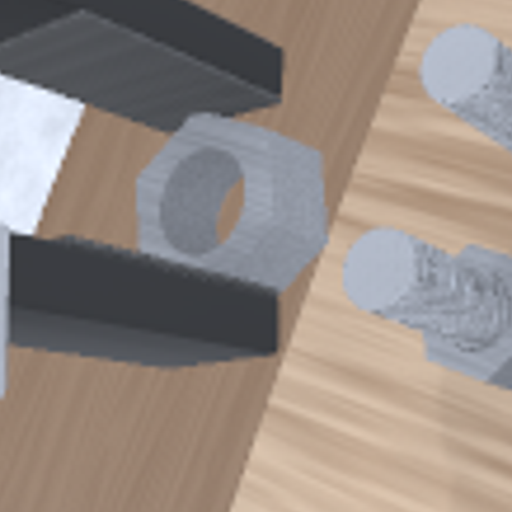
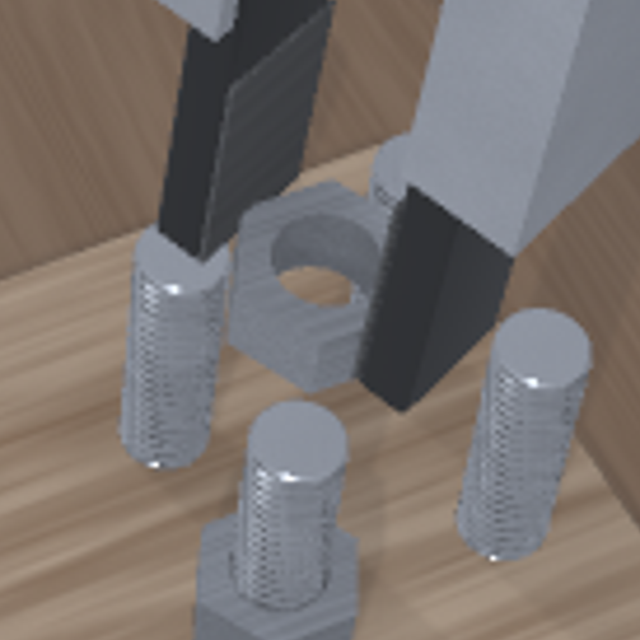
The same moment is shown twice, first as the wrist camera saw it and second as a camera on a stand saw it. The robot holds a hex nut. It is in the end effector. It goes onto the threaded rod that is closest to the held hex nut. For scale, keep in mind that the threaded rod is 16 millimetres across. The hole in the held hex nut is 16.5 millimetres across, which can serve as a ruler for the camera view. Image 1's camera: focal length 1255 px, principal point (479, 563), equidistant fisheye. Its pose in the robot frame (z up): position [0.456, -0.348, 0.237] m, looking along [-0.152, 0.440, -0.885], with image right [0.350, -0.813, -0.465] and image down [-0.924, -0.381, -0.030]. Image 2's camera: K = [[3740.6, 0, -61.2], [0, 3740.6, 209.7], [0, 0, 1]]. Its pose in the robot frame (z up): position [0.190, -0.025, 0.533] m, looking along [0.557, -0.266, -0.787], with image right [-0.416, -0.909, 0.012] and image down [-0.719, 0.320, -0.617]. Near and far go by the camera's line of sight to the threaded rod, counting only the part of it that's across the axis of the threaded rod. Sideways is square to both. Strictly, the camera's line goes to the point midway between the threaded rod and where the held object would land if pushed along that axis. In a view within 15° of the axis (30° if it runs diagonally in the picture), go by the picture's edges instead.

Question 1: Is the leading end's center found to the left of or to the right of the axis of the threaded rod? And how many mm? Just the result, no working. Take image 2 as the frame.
0.6 mm left
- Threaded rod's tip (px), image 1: (377, 268)
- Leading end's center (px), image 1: (258, 219)
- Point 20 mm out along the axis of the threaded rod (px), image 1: (311, 240)
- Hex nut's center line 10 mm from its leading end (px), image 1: (217, 206)
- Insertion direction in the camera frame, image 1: [0.47, 0.03, 0.88]
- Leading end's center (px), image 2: (314, 312)
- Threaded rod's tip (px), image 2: (299, 438)
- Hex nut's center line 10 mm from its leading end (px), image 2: (323, 273)
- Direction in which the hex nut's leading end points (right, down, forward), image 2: [-0.05, 0.59, 0.81]
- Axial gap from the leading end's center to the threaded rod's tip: 33.5 mm
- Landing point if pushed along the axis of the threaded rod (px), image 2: (295, 441)
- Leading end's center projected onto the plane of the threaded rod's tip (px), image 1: (373, 267)
